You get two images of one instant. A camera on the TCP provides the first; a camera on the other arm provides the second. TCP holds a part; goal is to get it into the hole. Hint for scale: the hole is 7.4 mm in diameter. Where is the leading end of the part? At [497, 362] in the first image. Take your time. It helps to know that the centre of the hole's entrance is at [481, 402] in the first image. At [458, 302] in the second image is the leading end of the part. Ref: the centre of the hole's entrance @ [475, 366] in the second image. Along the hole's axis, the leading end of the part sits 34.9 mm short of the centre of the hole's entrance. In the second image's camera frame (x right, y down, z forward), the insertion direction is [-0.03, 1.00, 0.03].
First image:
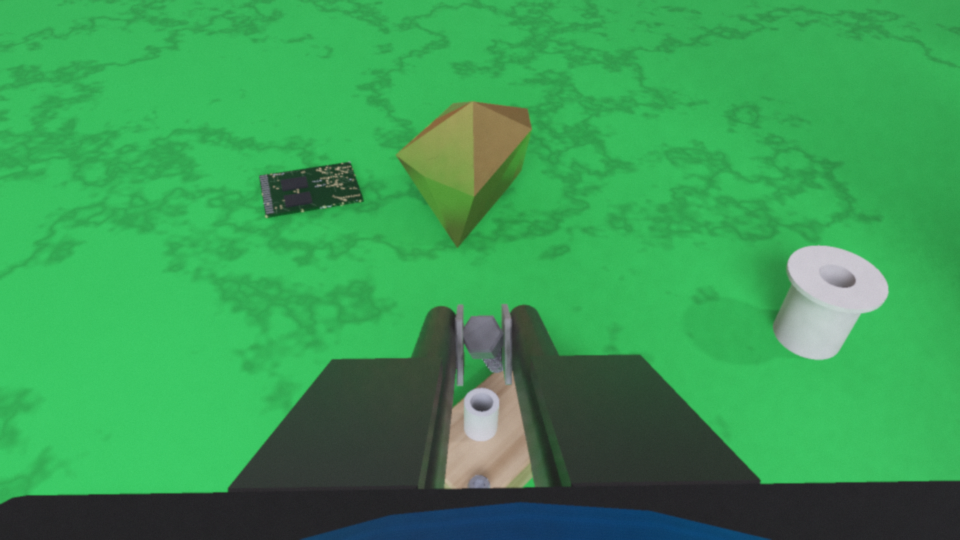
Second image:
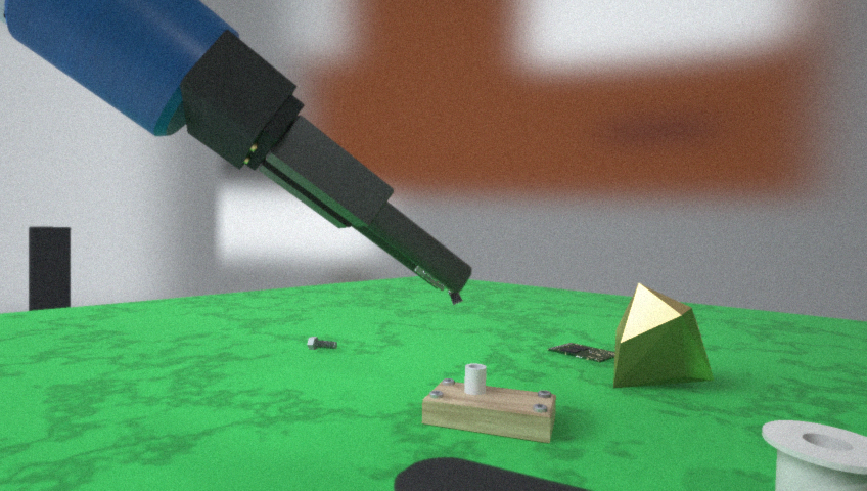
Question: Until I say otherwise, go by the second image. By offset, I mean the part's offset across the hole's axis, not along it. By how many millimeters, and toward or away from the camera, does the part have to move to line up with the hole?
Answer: 9.0 mm away from the camera.

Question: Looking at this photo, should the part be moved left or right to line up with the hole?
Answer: It should be moved right.

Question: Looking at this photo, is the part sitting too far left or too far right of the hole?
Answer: It's sitting too far left.

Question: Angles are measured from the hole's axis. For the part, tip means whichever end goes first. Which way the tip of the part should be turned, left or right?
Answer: It should be turned to the left.

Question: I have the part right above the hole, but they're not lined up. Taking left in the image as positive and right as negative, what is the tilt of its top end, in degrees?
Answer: 25°

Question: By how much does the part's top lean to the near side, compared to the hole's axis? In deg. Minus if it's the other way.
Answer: -1
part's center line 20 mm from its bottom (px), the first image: [482, 337]
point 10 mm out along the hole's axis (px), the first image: [482, 382]
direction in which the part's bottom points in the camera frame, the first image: [0.20, 0.43, 0.88]
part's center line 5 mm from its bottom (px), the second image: [454, 293]
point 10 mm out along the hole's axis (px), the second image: [476, 347]
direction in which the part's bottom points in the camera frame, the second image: [0.40, 0.92, -0.02]
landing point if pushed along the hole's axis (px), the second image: [456, 370]
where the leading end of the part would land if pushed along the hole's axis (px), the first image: [492, 437]

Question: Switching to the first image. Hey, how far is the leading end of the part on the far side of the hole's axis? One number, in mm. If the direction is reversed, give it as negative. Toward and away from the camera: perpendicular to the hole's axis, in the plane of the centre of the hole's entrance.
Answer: -12.9

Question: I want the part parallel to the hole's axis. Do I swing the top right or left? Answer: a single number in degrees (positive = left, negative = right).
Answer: -12

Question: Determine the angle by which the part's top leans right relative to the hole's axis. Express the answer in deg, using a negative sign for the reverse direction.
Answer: -12
